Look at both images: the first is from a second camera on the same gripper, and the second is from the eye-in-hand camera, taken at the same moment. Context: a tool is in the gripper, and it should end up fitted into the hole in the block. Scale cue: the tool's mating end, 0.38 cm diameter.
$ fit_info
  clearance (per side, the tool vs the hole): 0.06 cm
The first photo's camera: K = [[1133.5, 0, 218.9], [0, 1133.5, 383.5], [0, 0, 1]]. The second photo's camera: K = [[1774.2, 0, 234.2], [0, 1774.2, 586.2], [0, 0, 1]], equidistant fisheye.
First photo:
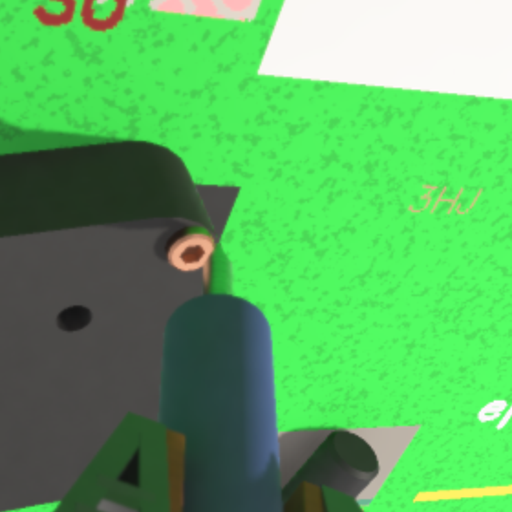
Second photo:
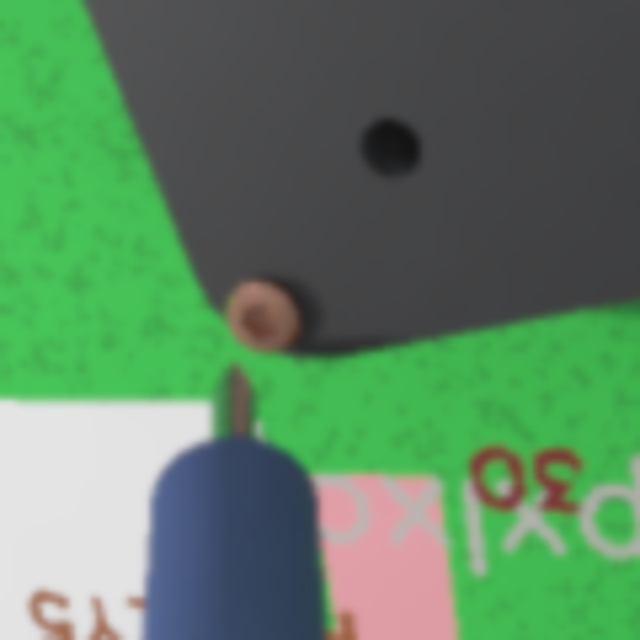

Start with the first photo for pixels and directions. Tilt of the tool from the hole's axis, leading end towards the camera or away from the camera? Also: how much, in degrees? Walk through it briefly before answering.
If it were straight, the tool would be seen about 47° from end-on
It's seen about 31° from end-on
Its back end leans 47 - 31 = 16° towards the camera, so its leading end points away from the camera
=> 16 degrees away

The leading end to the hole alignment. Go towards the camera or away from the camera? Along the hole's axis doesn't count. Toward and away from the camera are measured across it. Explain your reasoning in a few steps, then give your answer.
The first photo: leading end at (217, 244), hole at (74, 318)
The second photo: leading end at (234, 361), hole at (391, 148)
Let g be the gap along the axis, d the offset away from the first photo's camera, and s the offset to the right in the first photo
s ≈ 21.5 mm
In the first photo it looks -3.9 mm out along the axis: 0.74 g + 0.67 d - 0.06 s = -3.9
In the second photo it looks 2.3 mm across the axis (right is positive): -0.97 d - 0.24 s = 2.3
Solving: g = 3.4 mm, d = -7.7 mm
=> Away

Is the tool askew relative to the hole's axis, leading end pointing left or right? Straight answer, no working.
Right

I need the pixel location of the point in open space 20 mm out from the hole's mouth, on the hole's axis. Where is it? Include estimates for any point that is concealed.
(108, 430)

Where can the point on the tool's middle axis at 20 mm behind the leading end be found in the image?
(217, 333)

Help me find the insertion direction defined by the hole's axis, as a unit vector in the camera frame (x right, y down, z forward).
[-0.29, -0.75, 0.60]

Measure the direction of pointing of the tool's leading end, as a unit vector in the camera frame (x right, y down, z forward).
[0.00, -0.62, 0.79]

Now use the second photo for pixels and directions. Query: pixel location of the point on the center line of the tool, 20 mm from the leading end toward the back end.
(234, 499)

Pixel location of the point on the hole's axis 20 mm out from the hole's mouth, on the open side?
(308, 239)

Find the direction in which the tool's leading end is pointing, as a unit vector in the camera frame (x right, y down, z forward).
[0.00, -0.62, 0.79]

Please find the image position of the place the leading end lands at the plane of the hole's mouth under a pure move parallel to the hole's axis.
(249, 344)

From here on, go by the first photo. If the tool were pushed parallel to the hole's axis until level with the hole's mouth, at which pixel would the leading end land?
(210, 227)

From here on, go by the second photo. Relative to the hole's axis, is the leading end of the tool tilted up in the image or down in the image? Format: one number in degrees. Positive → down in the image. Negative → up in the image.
-4

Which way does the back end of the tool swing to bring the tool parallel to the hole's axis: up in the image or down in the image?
Up
